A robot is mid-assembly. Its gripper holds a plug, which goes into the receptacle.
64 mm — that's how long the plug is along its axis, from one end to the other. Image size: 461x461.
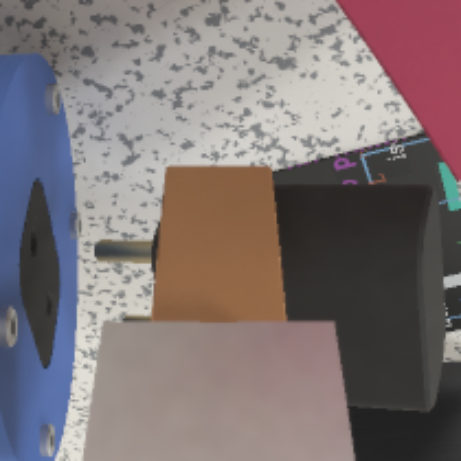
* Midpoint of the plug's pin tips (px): (112, 289)
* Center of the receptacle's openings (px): (42, 275)
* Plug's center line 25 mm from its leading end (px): (228, 293)
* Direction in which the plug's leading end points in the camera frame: [-0.93, -0.04, 0.37]
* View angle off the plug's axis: 61°
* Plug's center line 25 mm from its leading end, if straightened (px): (237, 289)
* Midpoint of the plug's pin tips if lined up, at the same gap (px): (111, 275)
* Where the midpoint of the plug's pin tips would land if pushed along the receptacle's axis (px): (42, 289)
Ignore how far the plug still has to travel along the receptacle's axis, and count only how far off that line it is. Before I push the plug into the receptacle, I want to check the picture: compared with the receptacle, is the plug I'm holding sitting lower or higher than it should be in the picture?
lower
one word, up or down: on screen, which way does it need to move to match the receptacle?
up
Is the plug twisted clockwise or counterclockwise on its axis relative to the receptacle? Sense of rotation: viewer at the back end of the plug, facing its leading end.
Clockwise
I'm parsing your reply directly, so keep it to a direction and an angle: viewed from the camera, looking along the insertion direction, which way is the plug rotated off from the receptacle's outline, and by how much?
clockwise 13°
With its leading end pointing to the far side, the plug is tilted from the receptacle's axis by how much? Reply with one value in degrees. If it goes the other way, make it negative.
22
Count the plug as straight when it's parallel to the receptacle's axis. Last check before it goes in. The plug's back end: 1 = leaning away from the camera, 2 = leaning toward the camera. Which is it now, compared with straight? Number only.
2
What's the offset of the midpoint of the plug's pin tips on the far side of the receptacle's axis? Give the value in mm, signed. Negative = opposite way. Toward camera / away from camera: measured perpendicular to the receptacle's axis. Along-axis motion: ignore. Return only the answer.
0.4
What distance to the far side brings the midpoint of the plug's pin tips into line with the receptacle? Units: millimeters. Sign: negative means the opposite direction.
-0.4
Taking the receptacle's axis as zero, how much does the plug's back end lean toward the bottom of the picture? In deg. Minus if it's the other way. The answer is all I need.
2
